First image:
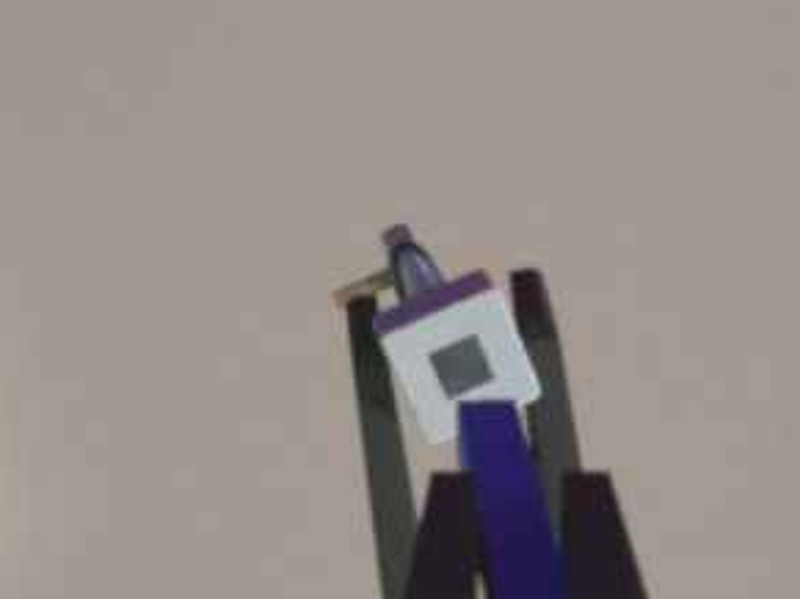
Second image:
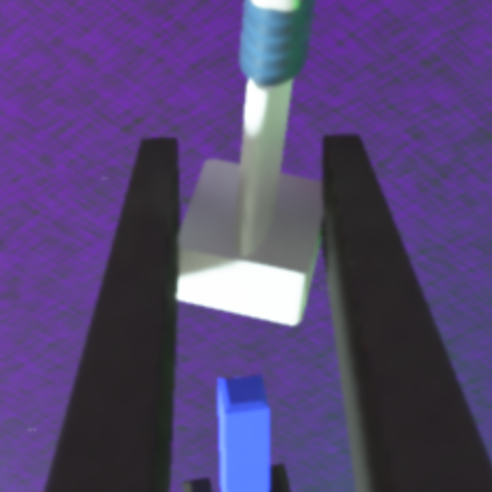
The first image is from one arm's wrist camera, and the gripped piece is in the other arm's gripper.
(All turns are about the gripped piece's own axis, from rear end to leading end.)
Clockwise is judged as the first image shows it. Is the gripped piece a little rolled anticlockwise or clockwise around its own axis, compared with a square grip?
anticlockwise
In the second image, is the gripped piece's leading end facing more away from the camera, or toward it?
away
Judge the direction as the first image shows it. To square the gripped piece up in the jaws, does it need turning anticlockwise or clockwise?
clockwise
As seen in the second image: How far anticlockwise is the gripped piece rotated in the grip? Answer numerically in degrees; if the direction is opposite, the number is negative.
-14
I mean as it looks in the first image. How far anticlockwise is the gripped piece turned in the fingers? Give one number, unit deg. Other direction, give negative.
14
